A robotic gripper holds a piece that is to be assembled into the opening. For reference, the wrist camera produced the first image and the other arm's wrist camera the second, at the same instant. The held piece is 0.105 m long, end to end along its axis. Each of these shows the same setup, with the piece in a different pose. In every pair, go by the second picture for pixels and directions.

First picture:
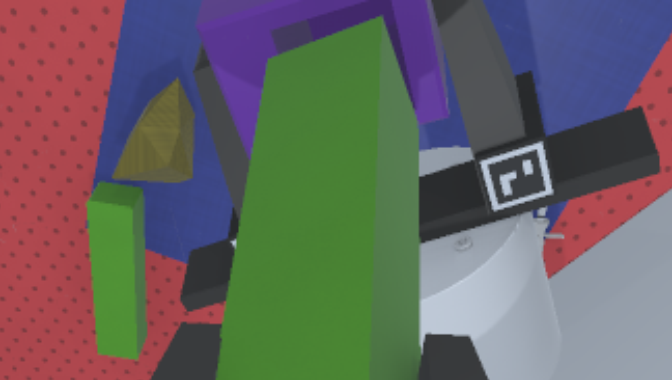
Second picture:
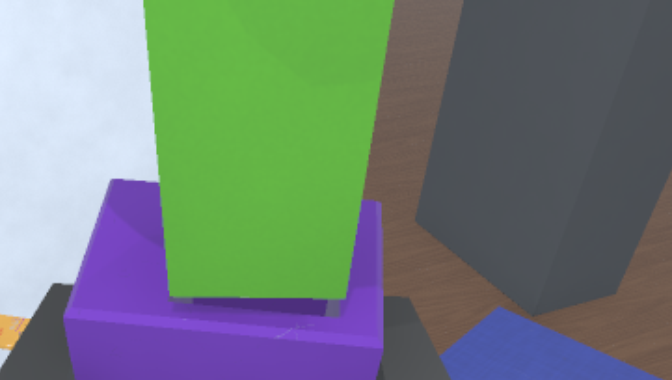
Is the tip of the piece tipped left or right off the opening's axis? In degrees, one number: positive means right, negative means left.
2

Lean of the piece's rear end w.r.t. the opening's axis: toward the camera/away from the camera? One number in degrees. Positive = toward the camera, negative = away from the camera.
2

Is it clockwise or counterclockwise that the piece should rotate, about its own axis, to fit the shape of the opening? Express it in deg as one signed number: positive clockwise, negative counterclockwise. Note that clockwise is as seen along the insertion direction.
5
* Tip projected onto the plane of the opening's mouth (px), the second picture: (256, 262)

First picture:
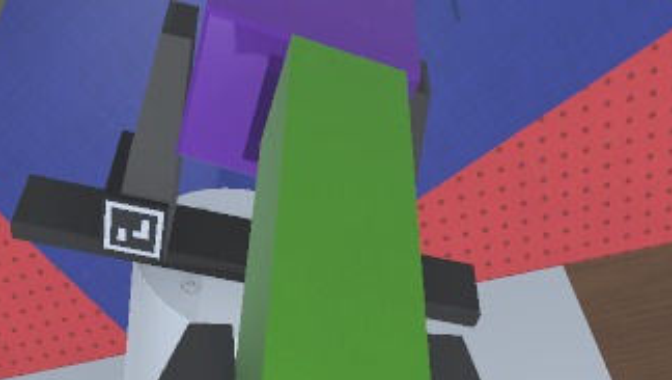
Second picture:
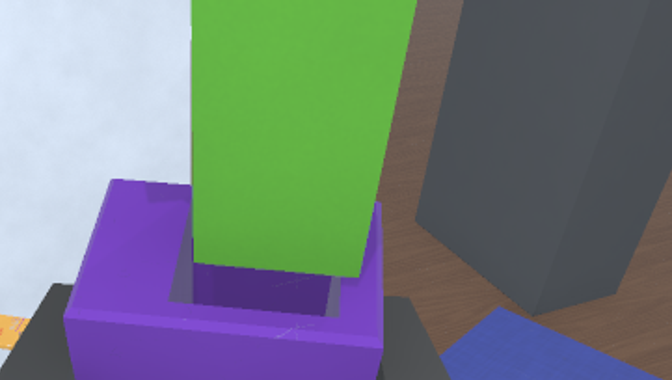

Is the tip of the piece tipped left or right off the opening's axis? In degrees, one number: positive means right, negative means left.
0

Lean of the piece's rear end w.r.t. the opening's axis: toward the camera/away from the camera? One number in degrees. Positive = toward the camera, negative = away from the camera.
0

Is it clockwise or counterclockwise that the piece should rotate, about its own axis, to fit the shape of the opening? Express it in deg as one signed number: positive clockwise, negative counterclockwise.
0
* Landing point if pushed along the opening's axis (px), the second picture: (280, 229)

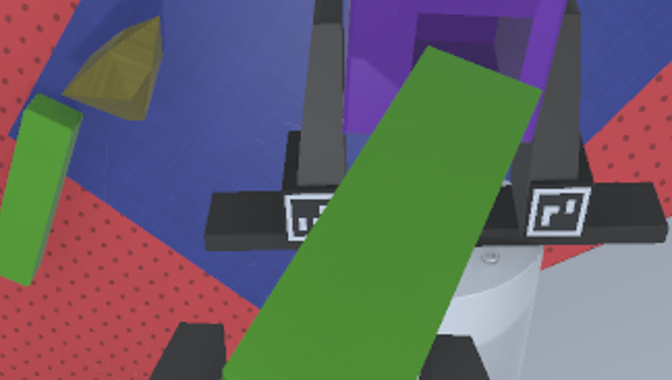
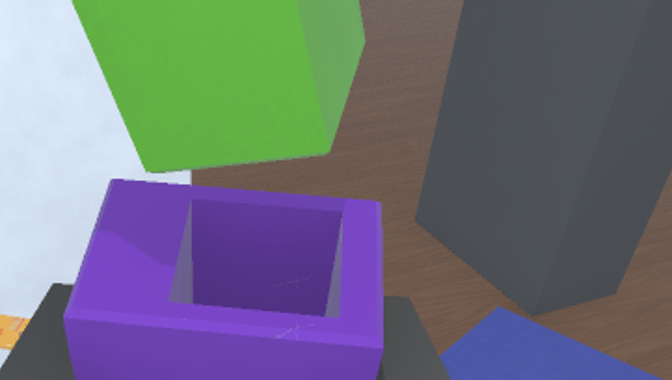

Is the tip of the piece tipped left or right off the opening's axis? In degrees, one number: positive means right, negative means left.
19

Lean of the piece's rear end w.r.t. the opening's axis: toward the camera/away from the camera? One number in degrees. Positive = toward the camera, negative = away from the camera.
0

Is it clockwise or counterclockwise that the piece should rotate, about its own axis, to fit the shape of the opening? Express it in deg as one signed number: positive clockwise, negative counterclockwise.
-10
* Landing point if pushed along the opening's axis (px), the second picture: (250, 249)

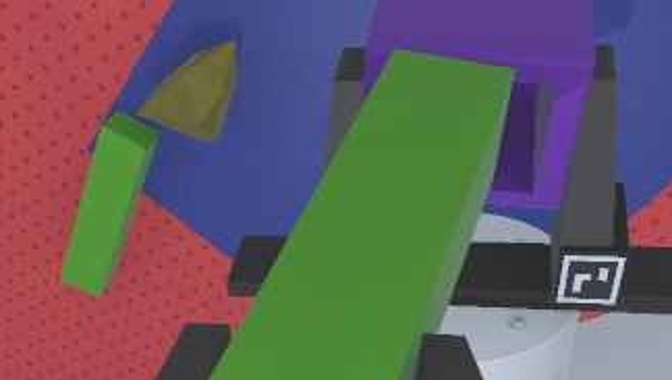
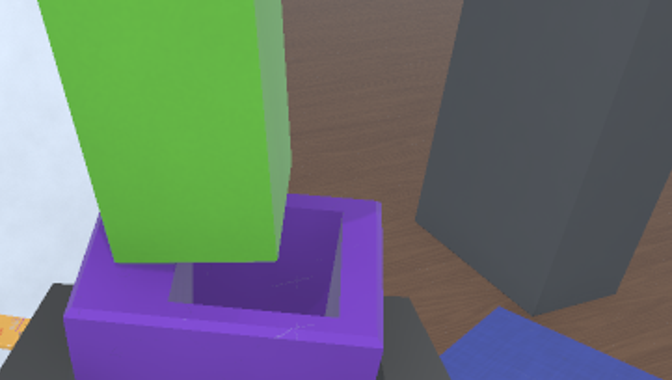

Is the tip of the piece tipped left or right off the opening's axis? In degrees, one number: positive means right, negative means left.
9

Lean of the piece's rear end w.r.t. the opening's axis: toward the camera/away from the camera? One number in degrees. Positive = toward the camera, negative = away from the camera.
0

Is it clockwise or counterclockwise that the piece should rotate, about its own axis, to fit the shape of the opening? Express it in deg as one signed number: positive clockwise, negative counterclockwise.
-1
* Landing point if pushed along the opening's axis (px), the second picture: (207, 226)
